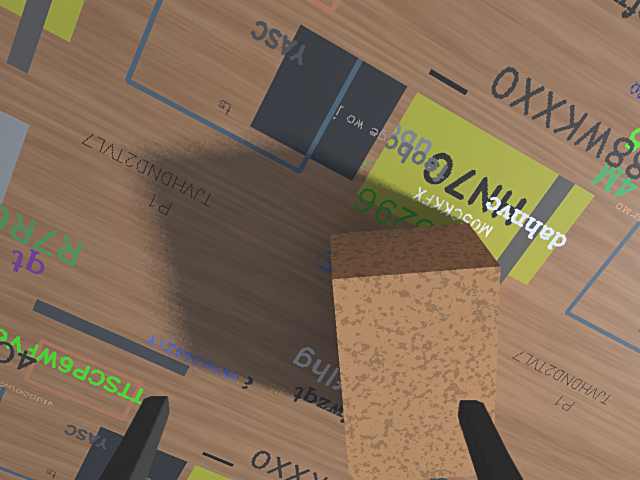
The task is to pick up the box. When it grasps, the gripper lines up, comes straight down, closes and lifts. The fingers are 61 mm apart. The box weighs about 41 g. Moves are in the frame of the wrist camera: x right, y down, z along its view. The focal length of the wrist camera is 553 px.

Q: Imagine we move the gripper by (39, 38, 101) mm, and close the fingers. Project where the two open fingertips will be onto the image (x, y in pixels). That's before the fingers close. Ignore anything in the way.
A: (337, 425) and (492, 427)

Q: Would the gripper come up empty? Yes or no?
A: No

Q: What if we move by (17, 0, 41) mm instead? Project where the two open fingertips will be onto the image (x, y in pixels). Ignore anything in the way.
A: (269, 361) and (483, 364)

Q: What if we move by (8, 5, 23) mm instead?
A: (224, 398) and (466, 401)

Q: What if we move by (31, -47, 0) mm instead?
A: (315, 180) and (604, 185)

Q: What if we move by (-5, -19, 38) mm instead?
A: (186, 296) and (405, 299)

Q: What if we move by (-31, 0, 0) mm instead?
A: (23, 404) and (314, 408)

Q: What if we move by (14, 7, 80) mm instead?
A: (270, 356) and (442, 359)

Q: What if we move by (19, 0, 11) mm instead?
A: (262, 390) and (527, 394)
